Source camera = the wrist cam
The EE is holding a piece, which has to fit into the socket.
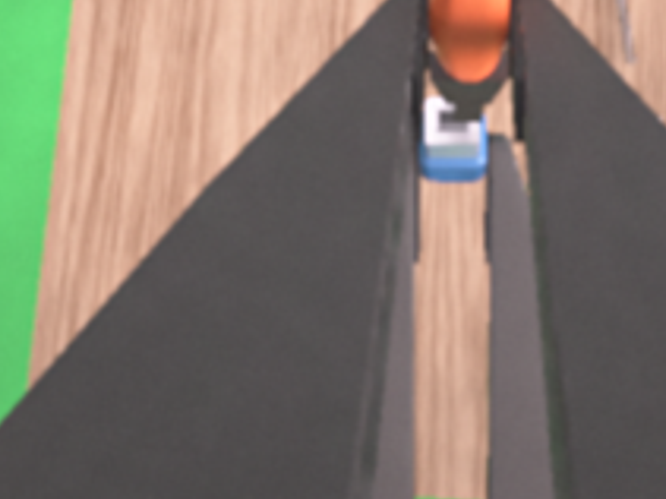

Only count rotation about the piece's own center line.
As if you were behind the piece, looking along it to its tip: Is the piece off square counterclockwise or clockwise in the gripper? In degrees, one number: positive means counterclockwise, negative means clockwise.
0.0

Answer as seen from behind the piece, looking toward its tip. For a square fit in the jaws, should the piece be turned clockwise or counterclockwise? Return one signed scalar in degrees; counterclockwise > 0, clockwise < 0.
0.0

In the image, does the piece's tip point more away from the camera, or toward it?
away
